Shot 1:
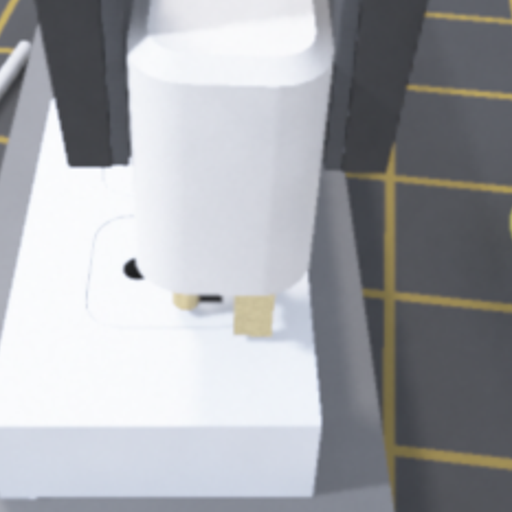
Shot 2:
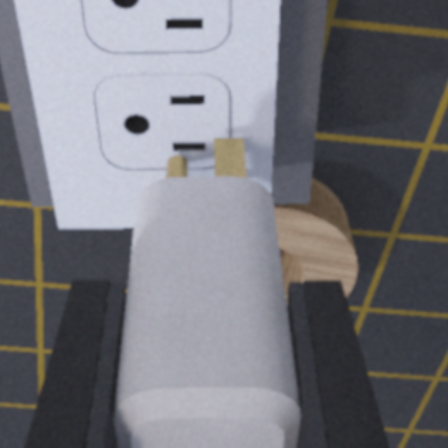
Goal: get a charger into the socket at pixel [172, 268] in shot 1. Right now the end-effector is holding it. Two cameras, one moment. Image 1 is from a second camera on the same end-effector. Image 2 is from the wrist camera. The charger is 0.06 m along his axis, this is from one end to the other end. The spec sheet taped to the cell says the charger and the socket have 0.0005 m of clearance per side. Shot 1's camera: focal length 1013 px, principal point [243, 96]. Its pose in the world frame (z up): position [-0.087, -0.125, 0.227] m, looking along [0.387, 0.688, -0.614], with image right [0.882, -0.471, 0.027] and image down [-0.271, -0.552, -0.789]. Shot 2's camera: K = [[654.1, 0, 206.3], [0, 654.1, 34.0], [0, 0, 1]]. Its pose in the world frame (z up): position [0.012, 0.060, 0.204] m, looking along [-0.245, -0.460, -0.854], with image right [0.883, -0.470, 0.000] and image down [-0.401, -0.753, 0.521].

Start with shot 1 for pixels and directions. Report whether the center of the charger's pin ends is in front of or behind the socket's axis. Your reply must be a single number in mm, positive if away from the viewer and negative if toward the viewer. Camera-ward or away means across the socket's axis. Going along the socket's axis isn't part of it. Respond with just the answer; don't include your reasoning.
-9
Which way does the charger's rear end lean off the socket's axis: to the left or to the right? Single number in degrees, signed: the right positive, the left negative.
1
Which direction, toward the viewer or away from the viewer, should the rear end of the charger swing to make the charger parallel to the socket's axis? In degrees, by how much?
away, 1 degree
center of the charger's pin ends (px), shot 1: [220, 302]
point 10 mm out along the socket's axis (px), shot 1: [171, 228]
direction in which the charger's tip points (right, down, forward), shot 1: [-0.04, 0.78, 0.63]
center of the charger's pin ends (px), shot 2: [204, 161]
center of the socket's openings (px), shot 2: [164, 124]
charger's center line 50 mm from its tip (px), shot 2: [206, 389]
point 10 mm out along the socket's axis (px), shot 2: [161, 156]
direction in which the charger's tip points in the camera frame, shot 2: [-0.01, -0.54, 0.84]
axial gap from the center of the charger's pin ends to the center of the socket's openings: 2 mm
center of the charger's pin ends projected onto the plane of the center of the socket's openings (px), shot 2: [204, 155]
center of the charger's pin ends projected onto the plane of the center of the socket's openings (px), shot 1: [220, 309]
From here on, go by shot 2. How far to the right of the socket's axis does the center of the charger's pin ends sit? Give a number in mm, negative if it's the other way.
9
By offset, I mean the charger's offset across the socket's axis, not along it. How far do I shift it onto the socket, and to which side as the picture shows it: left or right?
9 mm to the left
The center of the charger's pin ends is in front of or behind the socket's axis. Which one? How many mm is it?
behind, 8 mm
